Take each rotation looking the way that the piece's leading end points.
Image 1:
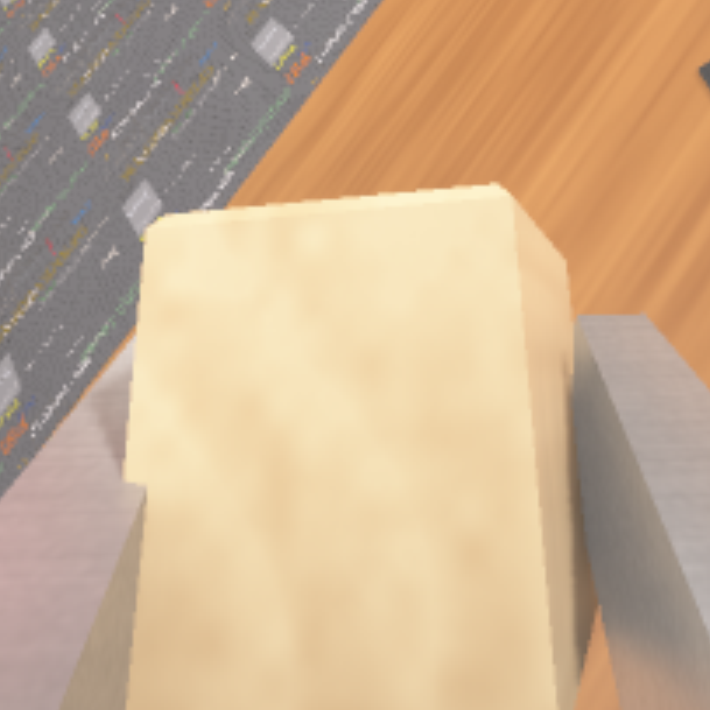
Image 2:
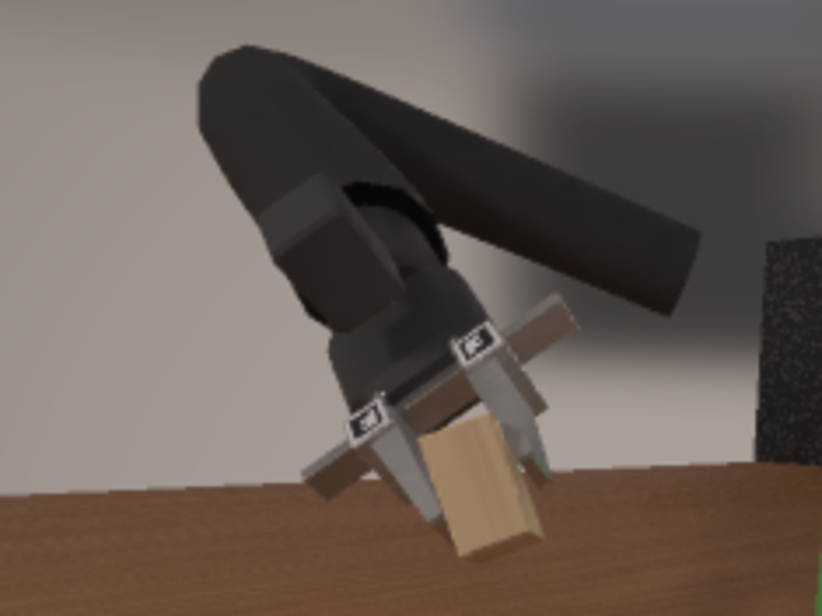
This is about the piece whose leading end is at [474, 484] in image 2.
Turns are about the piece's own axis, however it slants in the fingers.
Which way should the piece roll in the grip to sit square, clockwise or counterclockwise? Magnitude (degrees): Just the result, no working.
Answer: Clockwise, 14°
